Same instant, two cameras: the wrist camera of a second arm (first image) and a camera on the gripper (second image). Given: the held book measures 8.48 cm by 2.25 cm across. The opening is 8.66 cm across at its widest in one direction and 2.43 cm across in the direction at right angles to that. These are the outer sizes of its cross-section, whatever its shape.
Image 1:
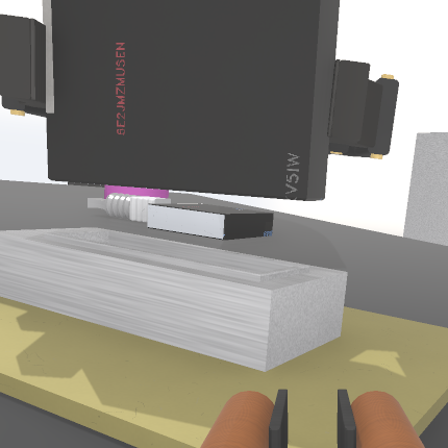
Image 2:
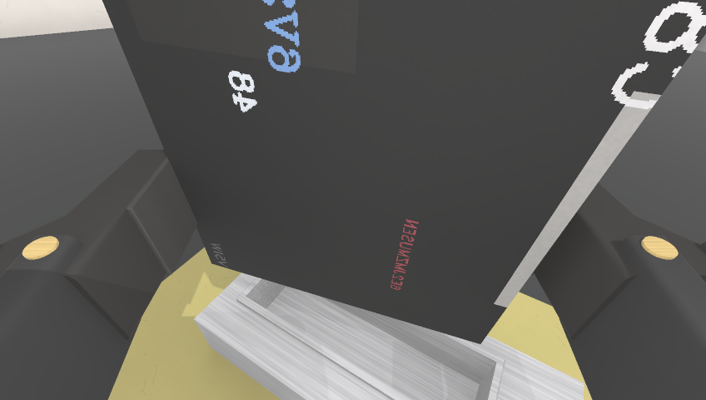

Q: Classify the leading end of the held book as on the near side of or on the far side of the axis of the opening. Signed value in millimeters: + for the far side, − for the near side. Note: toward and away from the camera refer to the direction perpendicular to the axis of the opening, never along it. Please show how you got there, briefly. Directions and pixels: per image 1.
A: Image 1: leading end at (187, 190), opening at (171, 248)
Image 2: leading end at (345, 272), opening at (361, 326)
Let g be the gap along the axis, d the offset away from image 1's camera, and s the offset to the right in image 1
s ≈ 4.2 mm
In image 1 it looks 18.6 mm out along the axis: 0.99 g + 0.14 d = 18.6
In image 2 it looks 15.9 mm out along the axis: 0.46 g - 0.85 d - 0.26 s = 15.9
Solving: g = 20.1 mm, d = -9.1 mm
Answer: -9.1

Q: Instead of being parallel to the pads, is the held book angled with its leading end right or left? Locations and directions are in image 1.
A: right

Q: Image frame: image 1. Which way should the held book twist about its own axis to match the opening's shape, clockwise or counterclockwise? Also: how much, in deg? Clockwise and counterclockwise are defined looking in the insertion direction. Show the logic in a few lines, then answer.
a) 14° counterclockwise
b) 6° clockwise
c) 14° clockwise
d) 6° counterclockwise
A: Across its leading end, its midline runs from (72, 181) to (315, 200)
Matched to the opening, that would run from (94, 182) to (302, 200)
So it's rolled about 14° counterclockwise
Answer: c

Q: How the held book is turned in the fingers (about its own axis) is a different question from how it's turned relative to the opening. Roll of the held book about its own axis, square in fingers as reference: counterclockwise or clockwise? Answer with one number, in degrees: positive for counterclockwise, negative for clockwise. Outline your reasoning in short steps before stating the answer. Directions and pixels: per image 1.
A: Across its leading end, its midline runs from (72, 181) to (315, 200)
Square in the fingers, that would run from (51, 180) to (318, 200)
So it's rolled about 17° clockwise
Answer: -17

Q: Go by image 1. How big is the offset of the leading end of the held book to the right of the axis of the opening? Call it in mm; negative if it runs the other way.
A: +4.2

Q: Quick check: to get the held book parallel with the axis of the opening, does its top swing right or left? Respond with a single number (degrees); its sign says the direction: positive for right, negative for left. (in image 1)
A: +1

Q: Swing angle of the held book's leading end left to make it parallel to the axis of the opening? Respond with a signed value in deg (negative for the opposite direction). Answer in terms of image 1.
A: +1

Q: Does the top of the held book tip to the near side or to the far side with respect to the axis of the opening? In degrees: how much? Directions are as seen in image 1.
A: 1° to the far side

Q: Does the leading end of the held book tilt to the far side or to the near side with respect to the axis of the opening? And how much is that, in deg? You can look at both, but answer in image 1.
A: 1° to the near side

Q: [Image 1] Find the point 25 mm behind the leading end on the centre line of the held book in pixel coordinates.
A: (189, 107)

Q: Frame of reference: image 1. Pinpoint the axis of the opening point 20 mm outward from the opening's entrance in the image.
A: (173, 188)

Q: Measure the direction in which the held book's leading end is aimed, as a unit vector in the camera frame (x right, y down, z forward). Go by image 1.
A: [-0.07, 0.97, 0.22]

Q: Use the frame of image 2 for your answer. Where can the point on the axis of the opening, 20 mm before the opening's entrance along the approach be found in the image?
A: (364, 294)

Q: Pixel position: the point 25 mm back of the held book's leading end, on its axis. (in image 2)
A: (348, 218)

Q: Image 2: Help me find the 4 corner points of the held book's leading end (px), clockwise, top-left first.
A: (247, 220), (478, 281), (478, 342), (214, 263)

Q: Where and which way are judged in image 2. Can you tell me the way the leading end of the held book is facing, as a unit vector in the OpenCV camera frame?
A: [-0.04, 0.74, 0.67]

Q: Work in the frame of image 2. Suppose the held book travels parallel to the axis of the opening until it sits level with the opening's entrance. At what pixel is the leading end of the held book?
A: (345, 305)

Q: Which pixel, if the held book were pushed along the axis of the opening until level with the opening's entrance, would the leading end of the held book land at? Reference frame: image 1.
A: (184, 253)
